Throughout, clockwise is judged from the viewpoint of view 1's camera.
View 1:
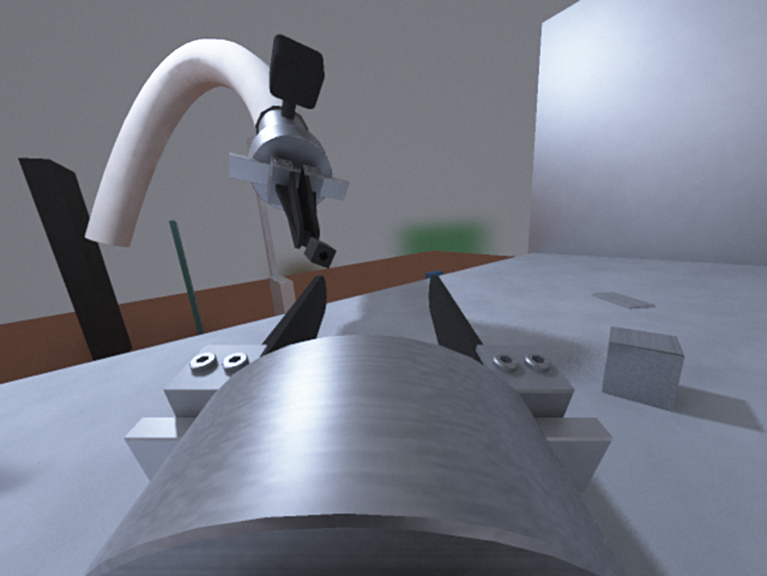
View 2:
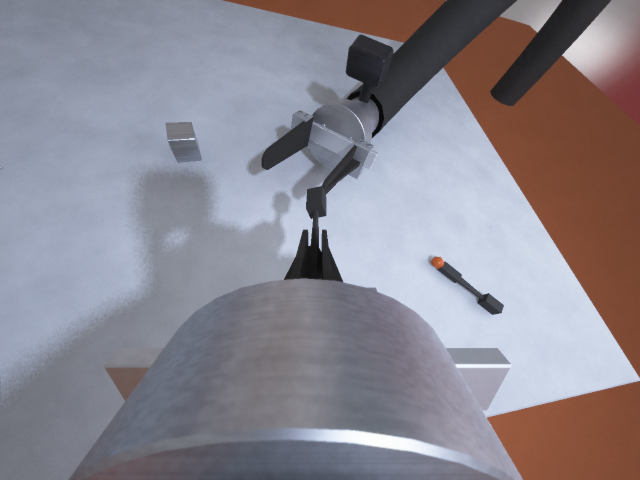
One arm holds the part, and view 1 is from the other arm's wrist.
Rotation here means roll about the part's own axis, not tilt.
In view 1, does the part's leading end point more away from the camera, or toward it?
toward
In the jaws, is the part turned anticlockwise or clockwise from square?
clockwise
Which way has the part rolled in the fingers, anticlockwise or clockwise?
clockwise
